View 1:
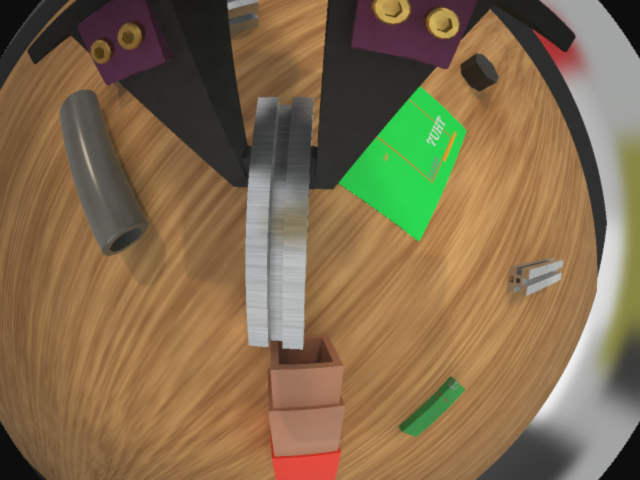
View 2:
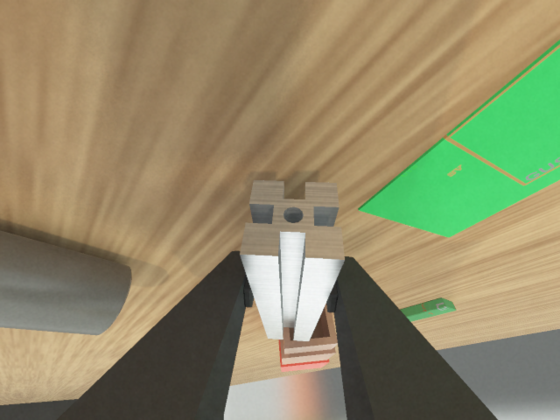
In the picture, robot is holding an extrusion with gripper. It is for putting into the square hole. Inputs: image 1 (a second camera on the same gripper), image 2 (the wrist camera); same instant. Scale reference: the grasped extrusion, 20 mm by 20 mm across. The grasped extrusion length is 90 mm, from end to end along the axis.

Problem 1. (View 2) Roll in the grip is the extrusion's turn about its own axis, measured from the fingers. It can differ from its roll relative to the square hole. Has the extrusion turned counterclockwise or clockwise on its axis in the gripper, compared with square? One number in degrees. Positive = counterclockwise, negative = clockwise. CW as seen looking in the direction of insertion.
0
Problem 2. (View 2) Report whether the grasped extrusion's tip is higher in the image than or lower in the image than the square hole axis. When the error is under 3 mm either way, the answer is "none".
none
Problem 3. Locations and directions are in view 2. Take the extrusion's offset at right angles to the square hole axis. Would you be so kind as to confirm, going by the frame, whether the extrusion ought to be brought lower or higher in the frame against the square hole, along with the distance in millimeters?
Higher, 2.3 mm
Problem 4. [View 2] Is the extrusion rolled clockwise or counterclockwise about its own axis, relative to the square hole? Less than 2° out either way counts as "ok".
clockwise
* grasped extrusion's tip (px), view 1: (278, 335)
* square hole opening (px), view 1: (303, 350)
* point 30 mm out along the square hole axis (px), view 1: (304, 283)
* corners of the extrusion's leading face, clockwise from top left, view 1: (259, 323), (304, 326), (303, 349), (248, 345)
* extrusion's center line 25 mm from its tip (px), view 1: (278, 275)
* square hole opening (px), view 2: (307, 317)
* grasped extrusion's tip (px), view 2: (289, 318)
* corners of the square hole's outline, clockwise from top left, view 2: (286, 299), (322, 296), (330, 336), (290, 340)
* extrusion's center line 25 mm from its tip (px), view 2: (289, 303)
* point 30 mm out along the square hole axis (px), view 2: (311, 300)
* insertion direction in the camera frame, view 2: [0.02, 0.61, 0.79]
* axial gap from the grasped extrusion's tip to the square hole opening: 8.3 mm
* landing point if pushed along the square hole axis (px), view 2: (288, 321)
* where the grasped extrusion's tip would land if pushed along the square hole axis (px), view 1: (279, 352)
